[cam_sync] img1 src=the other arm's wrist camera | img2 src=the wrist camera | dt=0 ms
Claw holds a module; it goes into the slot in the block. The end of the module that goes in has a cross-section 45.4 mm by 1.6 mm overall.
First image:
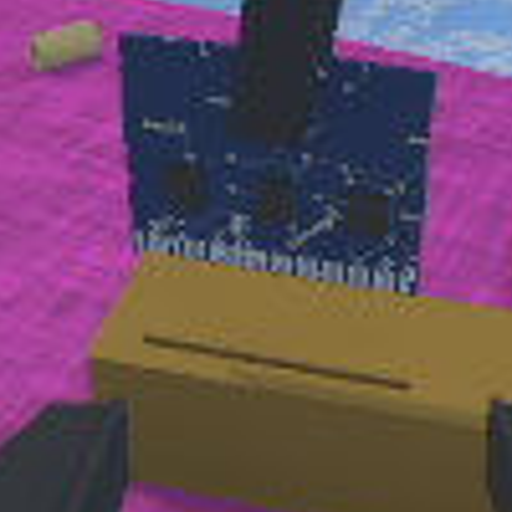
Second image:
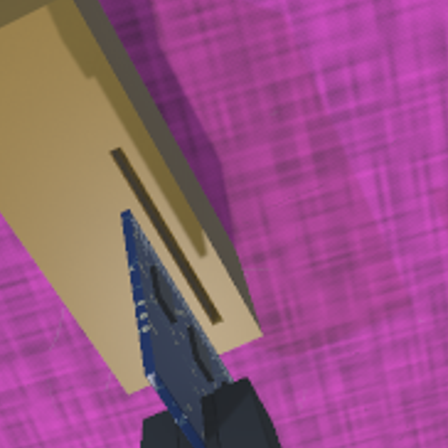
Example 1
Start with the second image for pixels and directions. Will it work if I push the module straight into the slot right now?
Yes. It's lined up and straight, so slide it straight in.
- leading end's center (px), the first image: (272, 270)
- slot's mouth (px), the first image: (272, 361)
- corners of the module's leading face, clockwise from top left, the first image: (138, 245), (415, 290), (413, 297), (135, 250)
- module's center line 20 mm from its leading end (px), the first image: (272, 160)
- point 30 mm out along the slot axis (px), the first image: (272, 211)
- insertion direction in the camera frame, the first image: [-0.02, 0.75, 0.66]
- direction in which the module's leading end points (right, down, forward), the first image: [-0.02, 0.75, 0.66]
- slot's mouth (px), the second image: (169, 241)
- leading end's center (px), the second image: (183, 305)
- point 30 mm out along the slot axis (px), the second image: (193, 348)
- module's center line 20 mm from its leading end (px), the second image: (200, 387)
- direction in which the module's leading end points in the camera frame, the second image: [-0.11, -0.51, 0.85]
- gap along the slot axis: 18.9 mm
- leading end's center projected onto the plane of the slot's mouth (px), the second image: (169, 241)
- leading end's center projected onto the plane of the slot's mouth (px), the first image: (272, 361)
